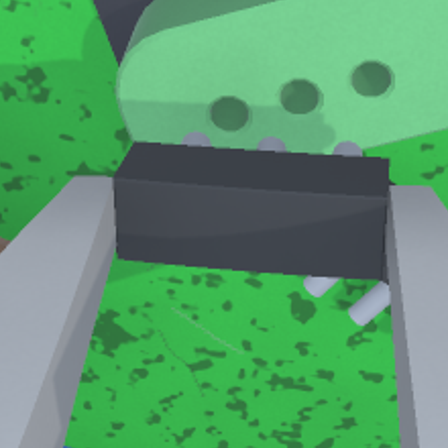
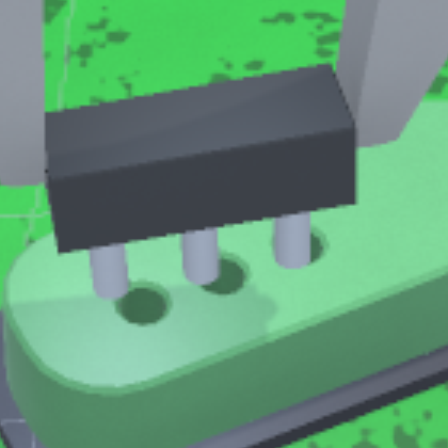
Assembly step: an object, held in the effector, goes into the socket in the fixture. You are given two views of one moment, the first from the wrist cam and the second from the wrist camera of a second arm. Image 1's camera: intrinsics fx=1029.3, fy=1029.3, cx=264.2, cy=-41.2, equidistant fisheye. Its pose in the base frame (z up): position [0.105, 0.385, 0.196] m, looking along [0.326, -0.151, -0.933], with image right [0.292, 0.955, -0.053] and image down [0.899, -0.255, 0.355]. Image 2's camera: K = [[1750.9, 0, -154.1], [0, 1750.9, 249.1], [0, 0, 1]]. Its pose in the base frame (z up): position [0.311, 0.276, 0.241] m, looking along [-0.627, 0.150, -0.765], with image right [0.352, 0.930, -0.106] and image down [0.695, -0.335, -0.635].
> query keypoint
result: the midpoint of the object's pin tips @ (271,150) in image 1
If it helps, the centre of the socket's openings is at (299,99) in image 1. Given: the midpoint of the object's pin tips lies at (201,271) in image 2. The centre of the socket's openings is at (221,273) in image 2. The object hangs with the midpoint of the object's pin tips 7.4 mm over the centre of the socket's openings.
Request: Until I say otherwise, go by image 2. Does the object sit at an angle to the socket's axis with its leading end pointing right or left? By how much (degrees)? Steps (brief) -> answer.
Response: Leading end at (201,271)
20 mm back along its center line: (193,160)
If it were straight, that would be at (209,170)
The difference has a component of 16.9 px left
At about 8.21 px/mm, that's 16.9 / 8.21 = 2.1 mm
Its tail end leans asin(2.1 / 20) = 6° that way, so its leading end points right
Final answer: Right, 6 deg

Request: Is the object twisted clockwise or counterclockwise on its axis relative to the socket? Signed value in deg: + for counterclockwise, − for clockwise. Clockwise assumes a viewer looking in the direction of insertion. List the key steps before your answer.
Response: Across its leading end, its midline runs from (95,289) to (309,254)
Matched to the socket, that would run from (104,311) to (297,233)
So it's rolled about 17° clockwise
Final answer: -17

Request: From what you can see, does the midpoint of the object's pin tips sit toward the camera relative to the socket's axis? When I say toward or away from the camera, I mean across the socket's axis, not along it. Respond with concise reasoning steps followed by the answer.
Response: Image 2: leading end at (201,271), socket at (221,273)
Image 1: leading end at (271,150), socket at (299,99)
Let g be the gap along the axis, d the offset away from image 2's camera, and s the offset to the right in image 2
s ≈ -2.7 mm
In image 2 it looks -0.1 mm out along the axis: 0.63 g + 0.78 d + 0.01 s = -0.1
In image 1 it looks 8.2 mm out along the axis: 0.48 g - 0.85 d + 0.2 s = 8.2
Solving: g = 7.4 mm, d = -6.1 mm
Final answer: Yes

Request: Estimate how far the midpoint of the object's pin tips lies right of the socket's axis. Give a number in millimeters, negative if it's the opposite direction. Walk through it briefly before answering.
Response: Leading end at (201,271), socket at (221,273)
Gap along the axis ≈ 7.4 mm
Pushed straight in, it lands at (198,306)
Its miss has a component of 19.9 px left
Scale that way ≈ 7.48 px/mm
Offset = 19.9 / 7.48 = 2.7 mm
Final answer: -2.7

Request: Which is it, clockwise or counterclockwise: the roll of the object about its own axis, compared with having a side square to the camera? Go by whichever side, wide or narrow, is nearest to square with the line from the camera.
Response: Counterclockwise

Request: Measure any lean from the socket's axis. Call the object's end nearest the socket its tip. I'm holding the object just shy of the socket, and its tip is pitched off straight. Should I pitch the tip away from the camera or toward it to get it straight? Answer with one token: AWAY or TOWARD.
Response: AWAY
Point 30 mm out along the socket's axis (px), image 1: (294,204)
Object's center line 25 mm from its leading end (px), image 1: (249,226)
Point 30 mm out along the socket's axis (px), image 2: (235,122)
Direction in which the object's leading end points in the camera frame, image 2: [0.19, 0.71, 0.68]
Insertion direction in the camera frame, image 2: [0.11, 0.64, 0.76]
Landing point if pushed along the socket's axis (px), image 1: (273,126)

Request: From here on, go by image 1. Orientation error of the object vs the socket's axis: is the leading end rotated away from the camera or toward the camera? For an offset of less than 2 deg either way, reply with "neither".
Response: Away

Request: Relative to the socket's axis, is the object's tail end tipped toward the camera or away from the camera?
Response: Toward
